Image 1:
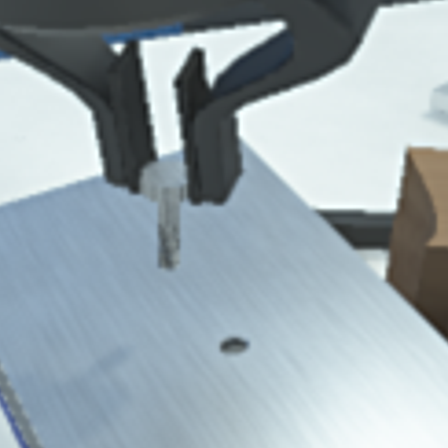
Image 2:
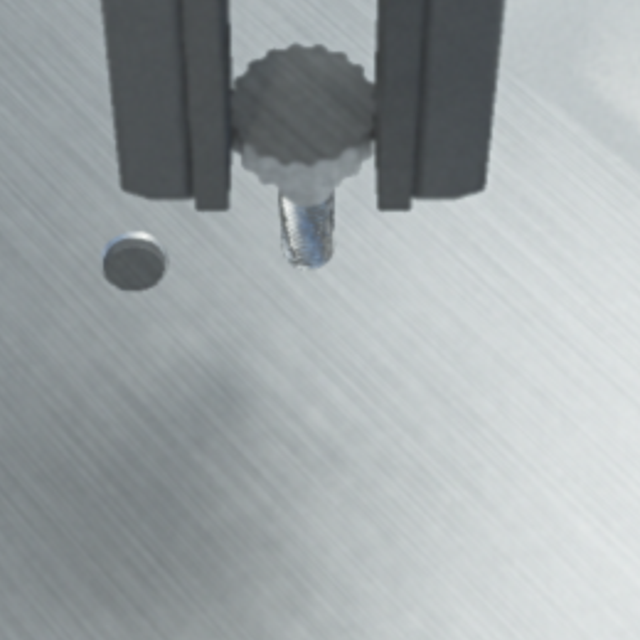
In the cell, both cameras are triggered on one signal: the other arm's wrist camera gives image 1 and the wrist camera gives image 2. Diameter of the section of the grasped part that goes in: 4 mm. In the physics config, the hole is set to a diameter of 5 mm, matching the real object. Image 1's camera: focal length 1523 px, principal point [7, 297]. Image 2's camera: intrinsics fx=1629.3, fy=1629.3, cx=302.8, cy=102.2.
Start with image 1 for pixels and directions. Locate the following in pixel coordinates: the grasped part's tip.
[169, 264]

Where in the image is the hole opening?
[233, 345]

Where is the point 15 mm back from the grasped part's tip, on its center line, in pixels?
[168, 192]

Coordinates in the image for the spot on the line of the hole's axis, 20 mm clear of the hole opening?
[222, 250]

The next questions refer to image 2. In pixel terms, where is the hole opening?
[134, 261]

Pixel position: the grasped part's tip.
[308, 247]

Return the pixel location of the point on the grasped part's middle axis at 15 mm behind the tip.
[304, 135]

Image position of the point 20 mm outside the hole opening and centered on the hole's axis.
[136, 114]

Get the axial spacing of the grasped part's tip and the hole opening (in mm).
11.9 mm

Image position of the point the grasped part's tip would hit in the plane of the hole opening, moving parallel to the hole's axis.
[294, 326]

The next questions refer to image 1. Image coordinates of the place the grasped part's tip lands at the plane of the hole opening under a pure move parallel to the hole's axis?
[177, 318]

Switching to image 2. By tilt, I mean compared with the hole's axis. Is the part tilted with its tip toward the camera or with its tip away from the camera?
It's tilted 3° with its tip away from the camera.

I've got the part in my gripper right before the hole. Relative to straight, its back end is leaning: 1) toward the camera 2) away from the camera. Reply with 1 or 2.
1

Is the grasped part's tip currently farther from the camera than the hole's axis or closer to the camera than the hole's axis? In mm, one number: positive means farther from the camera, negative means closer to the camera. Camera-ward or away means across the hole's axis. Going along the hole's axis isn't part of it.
-4.7

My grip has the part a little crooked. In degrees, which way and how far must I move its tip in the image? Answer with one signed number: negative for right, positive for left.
6°

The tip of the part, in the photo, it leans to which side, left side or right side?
right
